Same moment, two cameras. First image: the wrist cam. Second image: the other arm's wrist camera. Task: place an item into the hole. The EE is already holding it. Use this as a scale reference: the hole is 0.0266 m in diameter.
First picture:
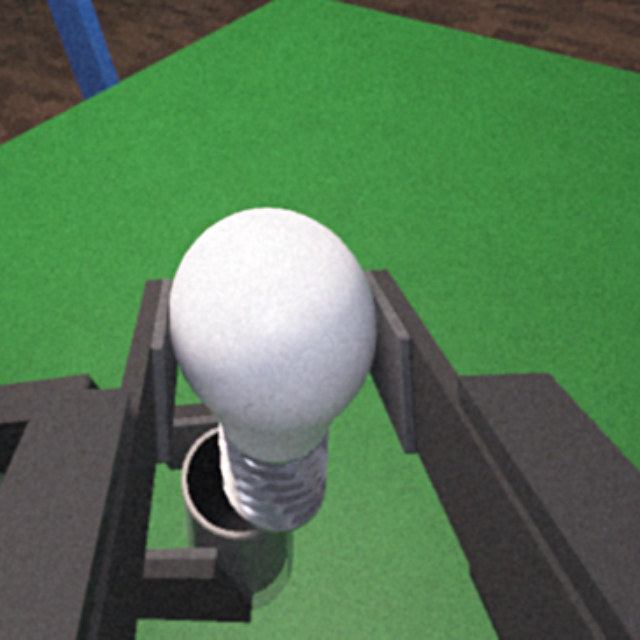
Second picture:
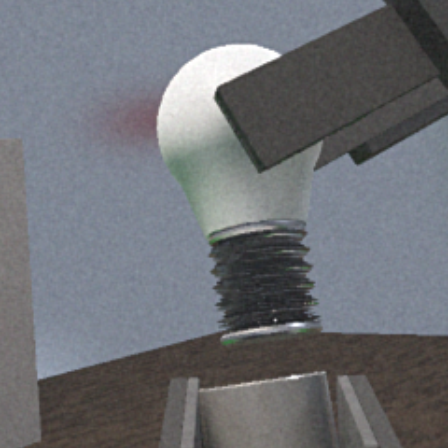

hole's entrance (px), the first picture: (236, 476)
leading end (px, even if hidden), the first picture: (274, 479)
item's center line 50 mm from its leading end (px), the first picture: (271, 330)
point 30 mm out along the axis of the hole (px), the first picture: (231, 395)
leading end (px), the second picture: (272, 338)
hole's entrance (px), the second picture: (260, 380)
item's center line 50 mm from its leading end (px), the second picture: (242, 142)
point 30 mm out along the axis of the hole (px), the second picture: (240, 246)
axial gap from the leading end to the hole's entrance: 8.9 mm
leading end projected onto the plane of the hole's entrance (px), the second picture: (278, 378)
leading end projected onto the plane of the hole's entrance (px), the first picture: (275, 502)
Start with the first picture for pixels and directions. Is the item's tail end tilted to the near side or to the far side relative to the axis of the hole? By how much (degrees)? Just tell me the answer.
0°
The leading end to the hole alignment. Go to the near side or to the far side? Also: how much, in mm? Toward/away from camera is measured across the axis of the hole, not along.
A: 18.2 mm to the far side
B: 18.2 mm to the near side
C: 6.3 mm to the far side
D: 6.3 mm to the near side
C
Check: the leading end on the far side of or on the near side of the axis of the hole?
near side
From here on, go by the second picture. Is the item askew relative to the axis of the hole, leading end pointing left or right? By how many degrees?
0°
